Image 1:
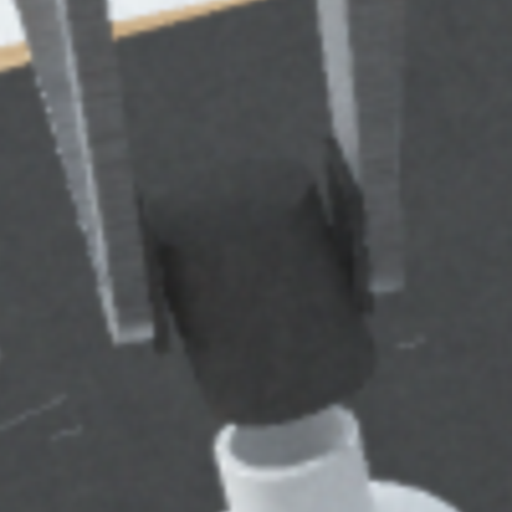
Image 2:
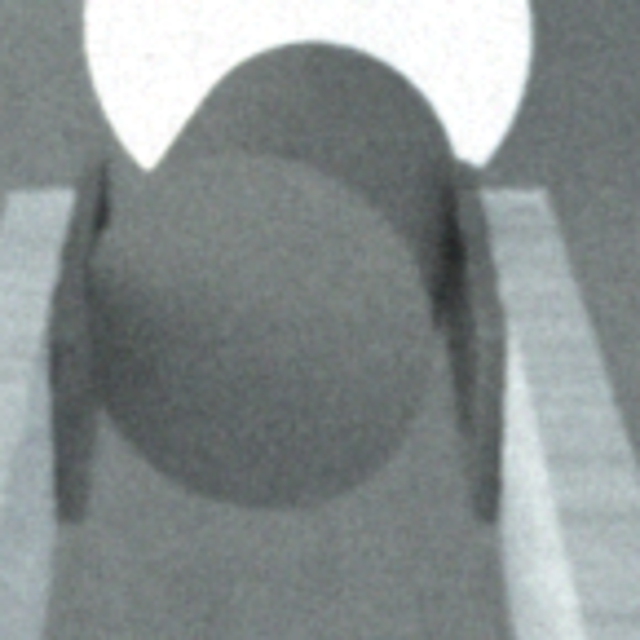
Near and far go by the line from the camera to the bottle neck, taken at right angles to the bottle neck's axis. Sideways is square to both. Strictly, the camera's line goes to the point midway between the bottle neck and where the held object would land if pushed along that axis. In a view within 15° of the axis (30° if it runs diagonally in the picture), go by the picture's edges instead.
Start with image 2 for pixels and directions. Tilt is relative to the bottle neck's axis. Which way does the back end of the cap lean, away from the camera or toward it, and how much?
Toward the camera, 7 degrees.

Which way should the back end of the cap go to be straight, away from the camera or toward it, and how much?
Away from the camera, 7 degrees.

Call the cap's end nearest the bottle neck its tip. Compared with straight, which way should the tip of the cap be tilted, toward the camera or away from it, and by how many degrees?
Toward the camera, 7°

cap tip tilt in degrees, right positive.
7

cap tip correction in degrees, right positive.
-7

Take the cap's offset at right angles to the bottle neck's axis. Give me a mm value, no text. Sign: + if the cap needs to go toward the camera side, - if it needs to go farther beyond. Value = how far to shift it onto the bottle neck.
-1.1

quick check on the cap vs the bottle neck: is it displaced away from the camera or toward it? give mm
toward the camera, 1.1 mm

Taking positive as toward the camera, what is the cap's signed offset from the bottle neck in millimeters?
+1.1 mm

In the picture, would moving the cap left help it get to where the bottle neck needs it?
Yes

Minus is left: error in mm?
2.3 mm

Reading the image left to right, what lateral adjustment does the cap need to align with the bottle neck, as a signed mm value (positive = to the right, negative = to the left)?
-2.3 mm
